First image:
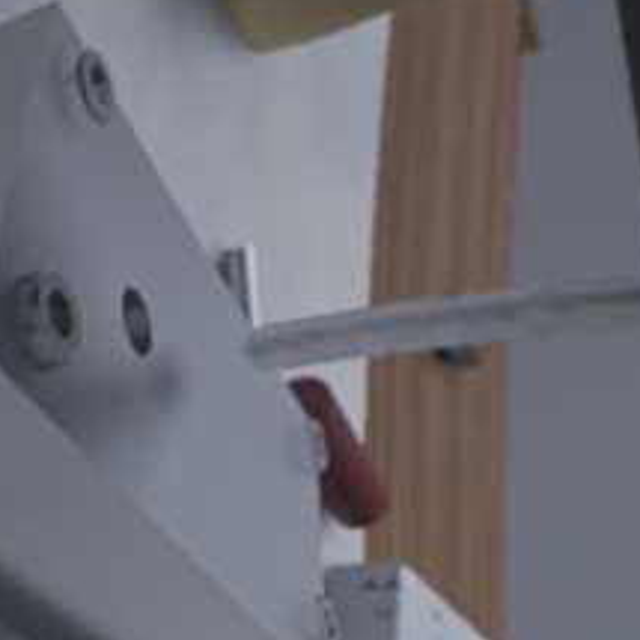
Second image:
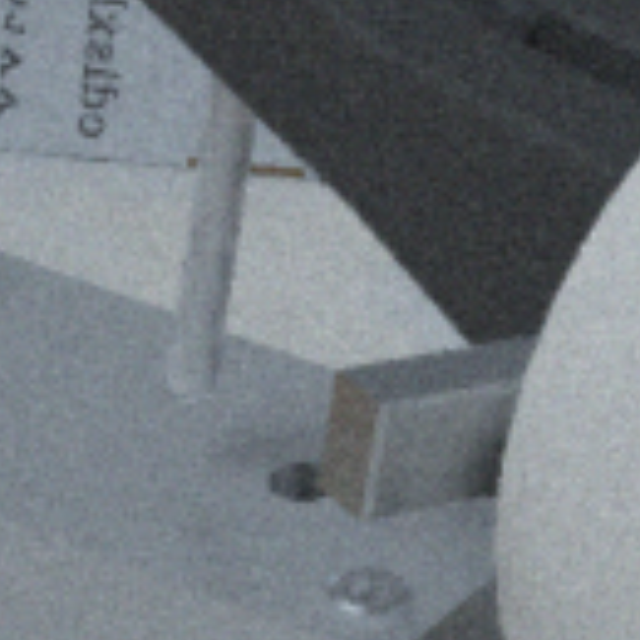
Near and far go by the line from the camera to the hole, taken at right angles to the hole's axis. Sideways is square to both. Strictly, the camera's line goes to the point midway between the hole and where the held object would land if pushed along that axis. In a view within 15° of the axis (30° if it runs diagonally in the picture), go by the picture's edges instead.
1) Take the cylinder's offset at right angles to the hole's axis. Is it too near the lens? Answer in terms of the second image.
No

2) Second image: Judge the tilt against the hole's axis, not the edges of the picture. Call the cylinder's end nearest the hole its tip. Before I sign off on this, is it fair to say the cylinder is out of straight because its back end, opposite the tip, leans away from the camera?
Yes

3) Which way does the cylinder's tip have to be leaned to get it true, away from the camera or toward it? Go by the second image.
Away

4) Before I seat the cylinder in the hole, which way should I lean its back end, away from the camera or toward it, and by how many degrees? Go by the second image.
Toward the camera, by 5 degrees.

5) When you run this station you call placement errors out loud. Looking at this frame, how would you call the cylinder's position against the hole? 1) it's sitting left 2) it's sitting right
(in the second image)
1

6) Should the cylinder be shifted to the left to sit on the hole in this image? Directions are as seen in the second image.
No

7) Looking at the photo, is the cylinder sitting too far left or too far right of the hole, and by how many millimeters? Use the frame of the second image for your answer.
Too far left, 9 mm

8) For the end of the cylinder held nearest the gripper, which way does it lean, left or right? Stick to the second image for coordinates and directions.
right
